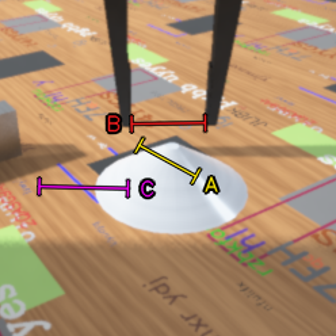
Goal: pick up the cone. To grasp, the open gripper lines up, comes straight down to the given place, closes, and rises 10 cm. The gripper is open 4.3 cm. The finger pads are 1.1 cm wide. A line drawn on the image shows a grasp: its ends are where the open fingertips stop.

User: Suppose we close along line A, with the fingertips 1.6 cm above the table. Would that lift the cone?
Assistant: No
